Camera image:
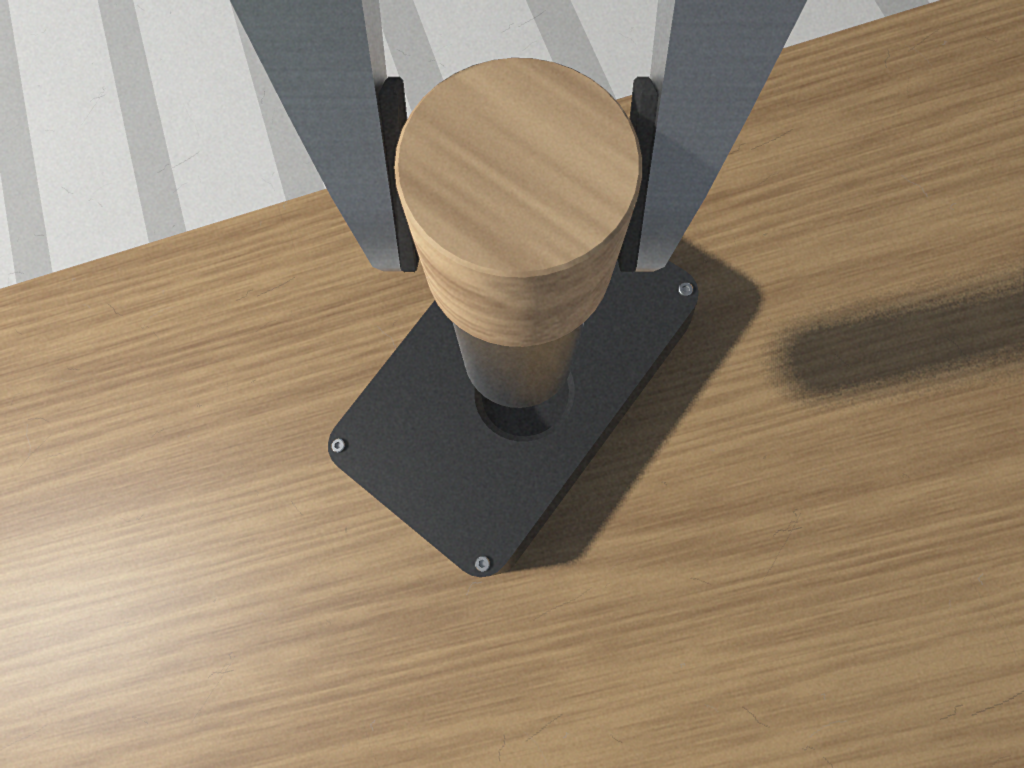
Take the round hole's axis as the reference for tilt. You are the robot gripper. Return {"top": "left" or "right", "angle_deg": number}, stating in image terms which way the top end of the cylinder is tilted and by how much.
{"top": "right", "angle_deg": 8}
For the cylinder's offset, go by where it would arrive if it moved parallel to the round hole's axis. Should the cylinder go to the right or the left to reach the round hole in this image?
The left
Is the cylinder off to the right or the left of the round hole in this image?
The right
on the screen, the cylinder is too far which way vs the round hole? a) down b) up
a
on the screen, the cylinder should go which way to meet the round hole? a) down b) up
b
